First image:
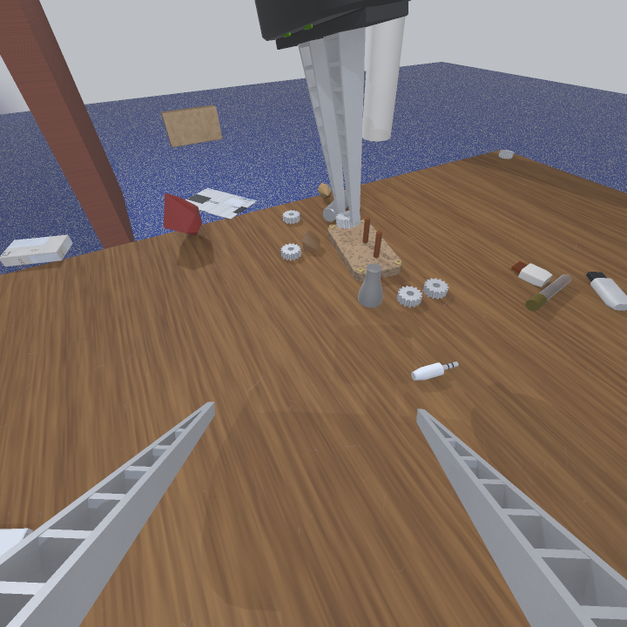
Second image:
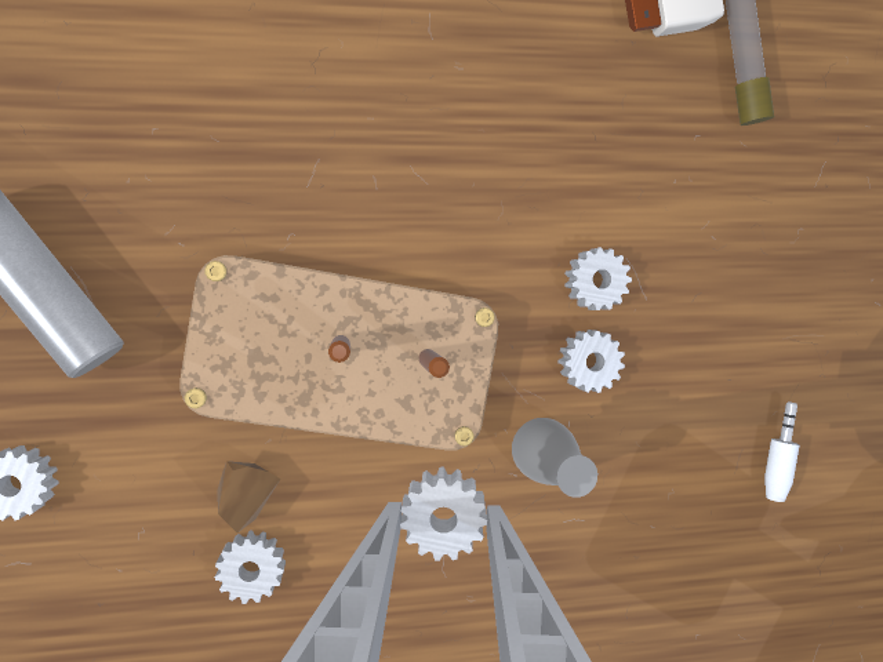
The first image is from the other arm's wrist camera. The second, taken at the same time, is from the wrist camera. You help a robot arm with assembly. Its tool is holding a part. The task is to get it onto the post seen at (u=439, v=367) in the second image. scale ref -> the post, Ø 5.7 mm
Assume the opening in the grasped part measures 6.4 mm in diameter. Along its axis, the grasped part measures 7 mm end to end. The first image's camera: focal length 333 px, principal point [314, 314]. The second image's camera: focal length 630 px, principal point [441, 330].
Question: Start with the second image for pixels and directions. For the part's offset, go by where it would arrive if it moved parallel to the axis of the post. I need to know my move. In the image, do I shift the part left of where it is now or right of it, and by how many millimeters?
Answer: Right of it, 1 mm

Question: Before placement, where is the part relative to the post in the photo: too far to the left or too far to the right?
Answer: It's too far to the left.

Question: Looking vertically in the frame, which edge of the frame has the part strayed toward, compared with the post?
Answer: The bottom edge

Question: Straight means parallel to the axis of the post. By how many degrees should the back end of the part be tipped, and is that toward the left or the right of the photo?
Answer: 9°, toward the right.

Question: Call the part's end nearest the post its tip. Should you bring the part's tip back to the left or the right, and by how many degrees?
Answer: The left, 9°

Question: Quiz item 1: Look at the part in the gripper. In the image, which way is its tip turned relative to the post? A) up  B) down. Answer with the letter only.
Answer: A

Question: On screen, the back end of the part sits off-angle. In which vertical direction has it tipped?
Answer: Down

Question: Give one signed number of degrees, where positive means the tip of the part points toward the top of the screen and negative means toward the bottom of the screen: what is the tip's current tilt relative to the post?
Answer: 5
